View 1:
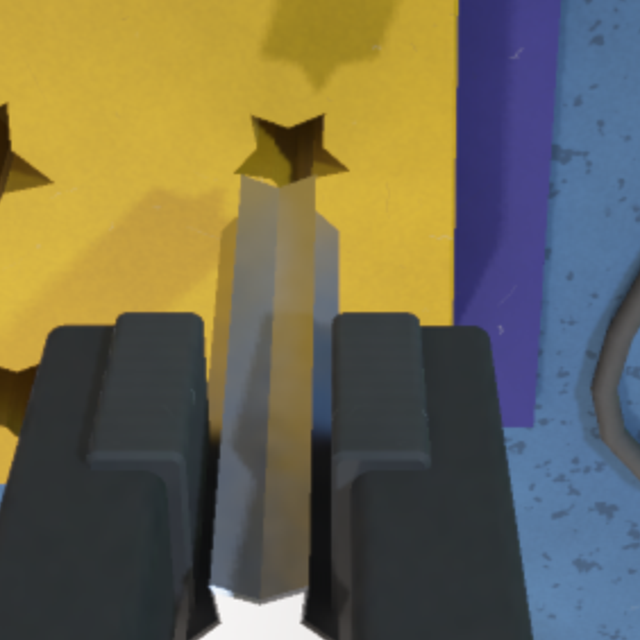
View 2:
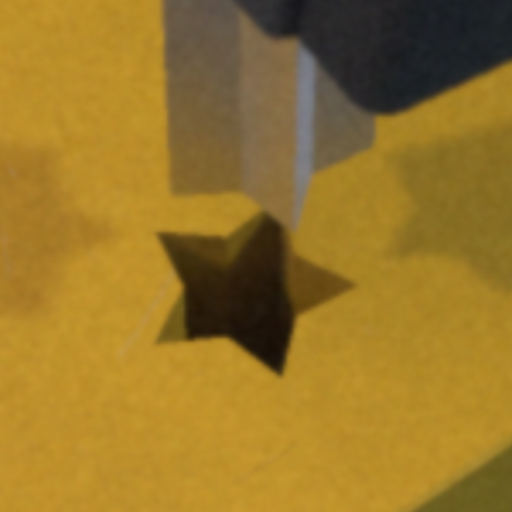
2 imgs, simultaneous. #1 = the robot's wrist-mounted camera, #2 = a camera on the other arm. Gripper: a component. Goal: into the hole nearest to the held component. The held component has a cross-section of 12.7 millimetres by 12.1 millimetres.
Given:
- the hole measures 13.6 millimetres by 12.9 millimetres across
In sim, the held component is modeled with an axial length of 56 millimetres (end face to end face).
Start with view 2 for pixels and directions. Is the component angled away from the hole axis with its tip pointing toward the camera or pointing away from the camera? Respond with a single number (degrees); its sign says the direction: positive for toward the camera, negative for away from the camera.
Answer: -0.7

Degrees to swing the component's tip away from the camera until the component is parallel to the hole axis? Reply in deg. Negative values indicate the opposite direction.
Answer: -0.7

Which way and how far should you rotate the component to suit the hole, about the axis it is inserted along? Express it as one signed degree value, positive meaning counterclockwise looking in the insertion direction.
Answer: +2.1°

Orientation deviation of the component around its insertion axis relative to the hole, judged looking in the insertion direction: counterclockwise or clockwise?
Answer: clockwise
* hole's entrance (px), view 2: [245, 286]
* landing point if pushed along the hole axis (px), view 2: [264, 265]

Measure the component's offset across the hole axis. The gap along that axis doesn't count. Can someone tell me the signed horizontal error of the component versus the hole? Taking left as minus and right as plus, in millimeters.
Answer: +1.2 mm

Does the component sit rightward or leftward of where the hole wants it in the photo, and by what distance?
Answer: Rightward, 1.2 mm
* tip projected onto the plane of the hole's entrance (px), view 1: [284, 142]
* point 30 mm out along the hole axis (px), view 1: [279, 329]
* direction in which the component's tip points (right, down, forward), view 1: [0.00, -0.68, 0.73]
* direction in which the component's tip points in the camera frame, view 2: [-0.02, 0.54, 0.84]
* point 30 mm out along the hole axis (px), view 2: [240, 0]

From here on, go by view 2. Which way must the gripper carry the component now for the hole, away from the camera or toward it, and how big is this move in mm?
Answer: Toward the camera, 1.5 mm.
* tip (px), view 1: [279, 213]
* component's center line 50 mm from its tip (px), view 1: [263, 571]
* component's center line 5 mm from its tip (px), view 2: [262, 99]

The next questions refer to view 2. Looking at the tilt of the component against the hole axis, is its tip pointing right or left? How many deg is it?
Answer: left, 0.3 degrees

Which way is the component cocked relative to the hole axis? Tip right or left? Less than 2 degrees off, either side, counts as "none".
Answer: none
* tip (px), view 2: [262, 147]
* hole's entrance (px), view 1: [290, 156]

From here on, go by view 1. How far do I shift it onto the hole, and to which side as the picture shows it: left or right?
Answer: 0.8 mm to the right

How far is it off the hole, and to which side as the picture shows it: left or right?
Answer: 0.8 mm to the left
